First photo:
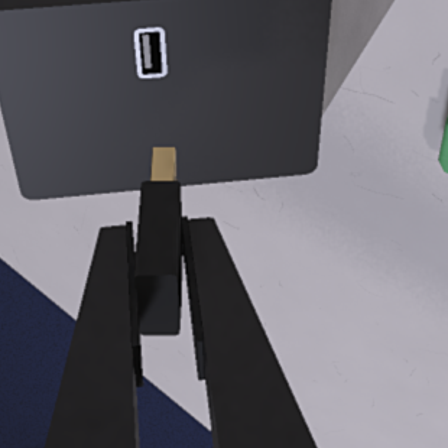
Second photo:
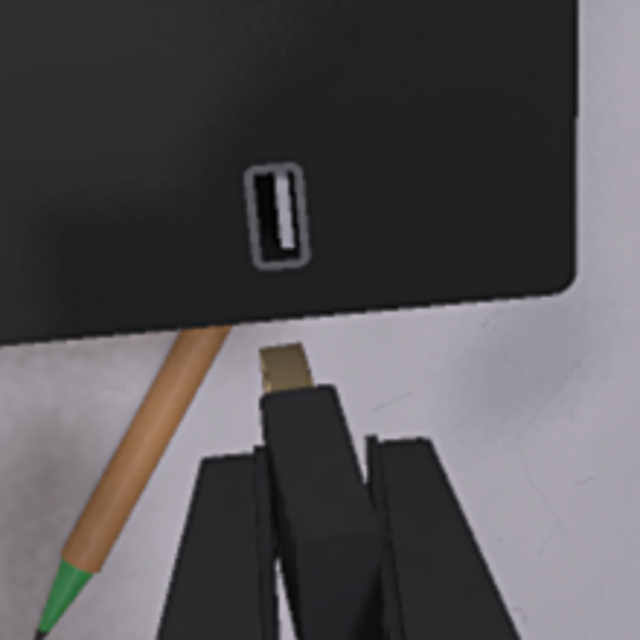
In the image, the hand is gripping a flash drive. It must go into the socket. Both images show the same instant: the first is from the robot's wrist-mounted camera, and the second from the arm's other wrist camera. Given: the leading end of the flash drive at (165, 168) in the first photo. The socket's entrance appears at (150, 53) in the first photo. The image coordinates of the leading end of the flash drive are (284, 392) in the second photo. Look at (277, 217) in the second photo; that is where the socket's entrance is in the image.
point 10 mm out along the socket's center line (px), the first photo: (153, 80)
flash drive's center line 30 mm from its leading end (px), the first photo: (159, 286)
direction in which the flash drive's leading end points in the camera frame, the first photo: [-0.02, -0.67, 0.74]
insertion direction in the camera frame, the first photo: [-0.13, -0.67, 0.73]
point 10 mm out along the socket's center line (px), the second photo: (280, 258)
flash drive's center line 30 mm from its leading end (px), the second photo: (334, 580)
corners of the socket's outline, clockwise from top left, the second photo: (252, 173), (294, 169), (302, 259), (261, 263)
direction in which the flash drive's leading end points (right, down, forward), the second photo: [-0.23, -0.50, 0.84]
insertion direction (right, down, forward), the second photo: [-0.13, -0.51, 0.85]
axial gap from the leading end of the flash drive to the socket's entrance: 38 mm
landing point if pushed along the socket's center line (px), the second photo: (272, 213)
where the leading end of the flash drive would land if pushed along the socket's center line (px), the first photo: (153, 55)
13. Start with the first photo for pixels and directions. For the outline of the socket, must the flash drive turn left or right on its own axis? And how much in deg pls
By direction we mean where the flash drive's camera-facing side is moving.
left, 1 degree
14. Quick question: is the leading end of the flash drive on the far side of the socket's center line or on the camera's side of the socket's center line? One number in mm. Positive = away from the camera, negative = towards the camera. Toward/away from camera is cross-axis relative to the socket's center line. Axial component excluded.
1
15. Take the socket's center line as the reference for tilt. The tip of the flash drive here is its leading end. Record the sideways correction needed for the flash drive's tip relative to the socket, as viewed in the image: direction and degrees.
Left, 6°
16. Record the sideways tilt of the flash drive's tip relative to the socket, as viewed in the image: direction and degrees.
Right, 6°
